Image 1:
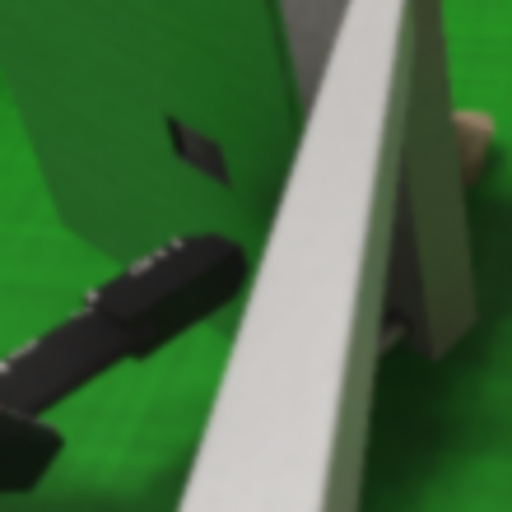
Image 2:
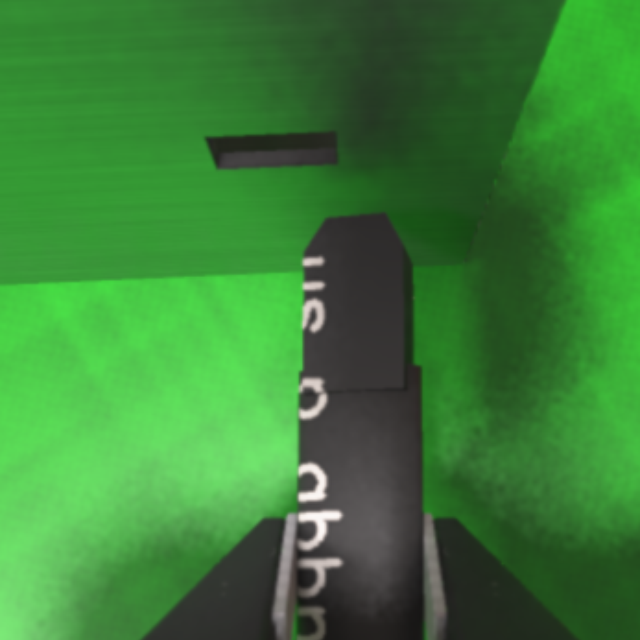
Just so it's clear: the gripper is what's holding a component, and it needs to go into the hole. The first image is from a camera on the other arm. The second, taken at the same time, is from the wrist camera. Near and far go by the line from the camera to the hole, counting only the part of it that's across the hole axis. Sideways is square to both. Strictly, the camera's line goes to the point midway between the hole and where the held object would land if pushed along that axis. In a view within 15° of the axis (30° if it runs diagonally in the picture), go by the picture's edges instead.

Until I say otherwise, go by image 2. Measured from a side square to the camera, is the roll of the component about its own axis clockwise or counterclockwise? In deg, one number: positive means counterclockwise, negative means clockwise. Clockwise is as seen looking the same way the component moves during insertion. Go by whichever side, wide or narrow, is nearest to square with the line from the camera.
12
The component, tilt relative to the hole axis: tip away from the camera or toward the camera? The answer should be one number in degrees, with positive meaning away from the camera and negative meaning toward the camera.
4
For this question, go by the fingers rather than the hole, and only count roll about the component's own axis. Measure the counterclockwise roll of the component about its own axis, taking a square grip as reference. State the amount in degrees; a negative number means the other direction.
12
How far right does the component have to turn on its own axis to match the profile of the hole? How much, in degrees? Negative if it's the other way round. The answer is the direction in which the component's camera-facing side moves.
12
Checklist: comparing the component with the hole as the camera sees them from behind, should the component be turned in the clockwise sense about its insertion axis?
Yes
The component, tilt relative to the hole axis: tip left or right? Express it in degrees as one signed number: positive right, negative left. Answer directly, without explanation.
3
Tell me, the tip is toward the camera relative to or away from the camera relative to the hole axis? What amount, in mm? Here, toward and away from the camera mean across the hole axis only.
away, 11.8 mm
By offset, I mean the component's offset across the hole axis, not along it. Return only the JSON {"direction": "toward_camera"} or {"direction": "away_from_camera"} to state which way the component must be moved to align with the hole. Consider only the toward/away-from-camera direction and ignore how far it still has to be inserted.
{"direction": "toward_camera"}
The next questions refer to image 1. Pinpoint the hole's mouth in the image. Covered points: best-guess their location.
(197, 151)
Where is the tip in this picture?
(233, 250)
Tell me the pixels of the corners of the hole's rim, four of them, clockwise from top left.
(164, 114), (219, 145), (230, 188), (177, 156)
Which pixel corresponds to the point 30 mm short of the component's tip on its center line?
(38, 375)
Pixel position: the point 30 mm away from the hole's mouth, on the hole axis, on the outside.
(8, 280)
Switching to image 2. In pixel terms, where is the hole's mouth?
(274, 151)
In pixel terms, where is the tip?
(359, 221)
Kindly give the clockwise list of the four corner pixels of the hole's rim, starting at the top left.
(207, 138), (333, 132), (335, 163), (219, 168)
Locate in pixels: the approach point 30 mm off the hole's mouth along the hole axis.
(285, 453)
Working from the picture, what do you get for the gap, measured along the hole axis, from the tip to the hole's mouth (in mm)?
3.6 mm
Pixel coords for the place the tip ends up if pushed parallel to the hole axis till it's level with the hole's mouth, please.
(358, 190)
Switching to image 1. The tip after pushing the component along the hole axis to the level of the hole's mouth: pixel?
(252, 236)
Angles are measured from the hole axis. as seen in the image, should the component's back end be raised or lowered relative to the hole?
it should be lowered.
